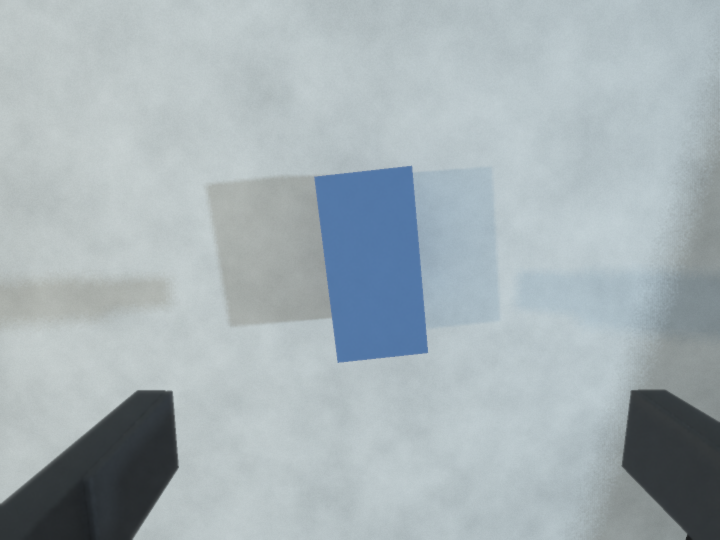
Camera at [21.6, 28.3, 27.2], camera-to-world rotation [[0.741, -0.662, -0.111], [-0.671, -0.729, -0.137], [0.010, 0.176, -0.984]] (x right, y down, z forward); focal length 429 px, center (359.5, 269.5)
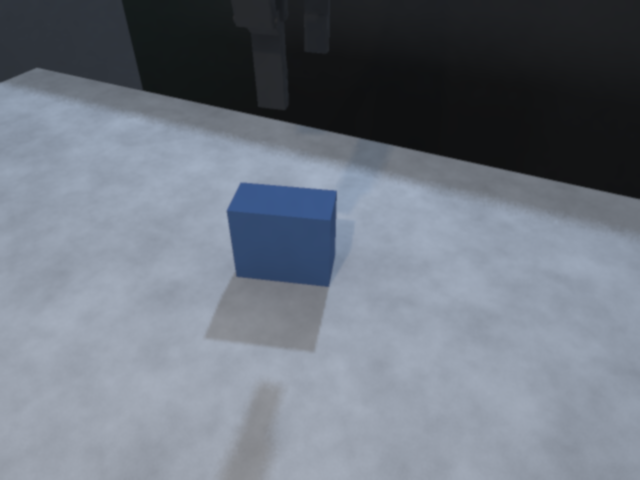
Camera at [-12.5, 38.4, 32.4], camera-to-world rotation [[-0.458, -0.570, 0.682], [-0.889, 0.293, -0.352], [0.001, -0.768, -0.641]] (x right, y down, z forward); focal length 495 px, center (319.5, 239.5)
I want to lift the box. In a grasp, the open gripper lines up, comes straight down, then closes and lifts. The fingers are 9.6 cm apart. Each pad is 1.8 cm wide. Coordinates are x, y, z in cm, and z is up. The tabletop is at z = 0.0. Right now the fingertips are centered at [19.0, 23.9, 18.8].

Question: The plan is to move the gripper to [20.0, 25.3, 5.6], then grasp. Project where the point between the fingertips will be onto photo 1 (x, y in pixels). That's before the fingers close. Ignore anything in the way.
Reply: [370, 259]

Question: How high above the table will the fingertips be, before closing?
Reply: 5.6 cm

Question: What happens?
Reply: It's held firmly, and lifts cleanly.
